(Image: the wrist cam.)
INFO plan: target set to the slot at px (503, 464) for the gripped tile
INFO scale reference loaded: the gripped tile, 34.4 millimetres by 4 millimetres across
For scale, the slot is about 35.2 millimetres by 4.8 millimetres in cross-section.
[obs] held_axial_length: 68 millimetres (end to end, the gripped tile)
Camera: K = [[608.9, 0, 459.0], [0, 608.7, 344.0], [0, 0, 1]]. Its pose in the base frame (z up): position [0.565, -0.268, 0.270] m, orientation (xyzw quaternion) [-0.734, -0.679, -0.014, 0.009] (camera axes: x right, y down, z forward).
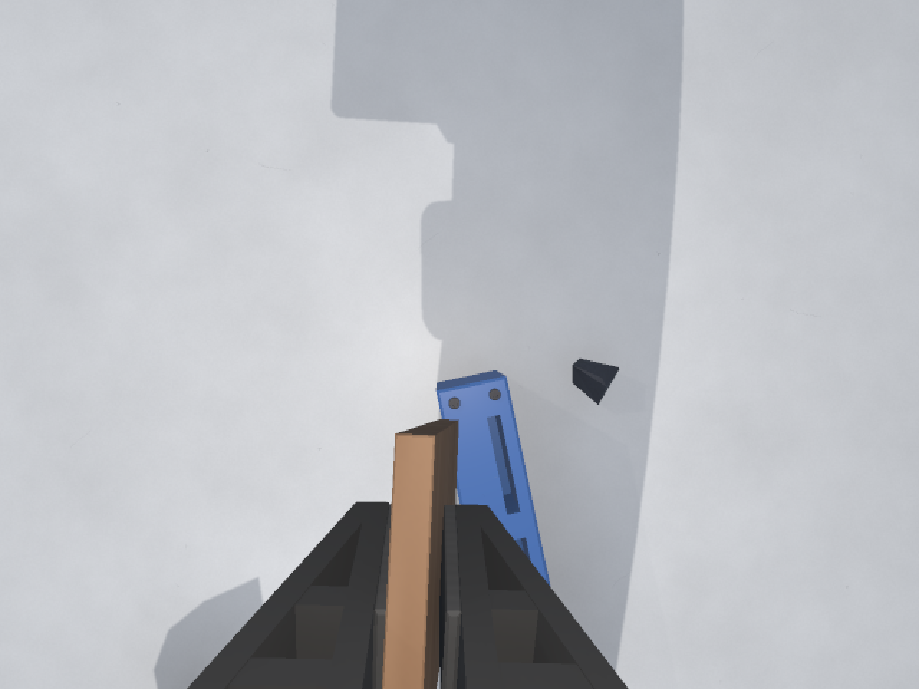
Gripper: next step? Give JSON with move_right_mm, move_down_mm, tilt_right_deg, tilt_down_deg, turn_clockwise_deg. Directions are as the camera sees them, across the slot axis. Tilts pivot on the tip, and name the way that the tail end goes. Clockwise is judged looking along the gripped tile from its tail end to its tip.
{"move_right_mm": 21.1, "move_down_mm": 10.1, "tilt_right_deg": 4, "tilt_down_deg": 6, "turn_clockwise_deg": -14}

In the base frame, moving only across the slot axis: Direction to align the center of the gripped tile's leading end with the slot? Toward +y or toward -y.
+y

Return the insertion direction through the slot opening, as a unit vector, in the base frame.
[0.00, 0.00, -1.00]

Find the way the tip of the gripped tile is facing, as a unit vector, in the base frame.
[0.11, 0.06, -0.99]

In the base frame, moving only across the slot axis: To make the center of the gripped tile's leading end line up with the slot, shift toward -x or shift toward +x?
+x
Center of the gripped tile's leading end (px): (446, 503)
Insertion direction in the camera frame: [-0.03, -0.01, 1.00]
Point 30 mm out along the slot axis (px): (513, 485)

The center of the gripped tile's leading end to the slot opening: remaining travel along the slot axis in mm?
Hard to tell from nearly end-on: roughly 77 to 100 mm. A look from the side would help.
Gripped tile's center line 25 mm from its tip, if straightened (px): (447, 543)
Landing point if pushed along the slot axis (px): (443, 436)
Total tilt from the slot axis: 7°
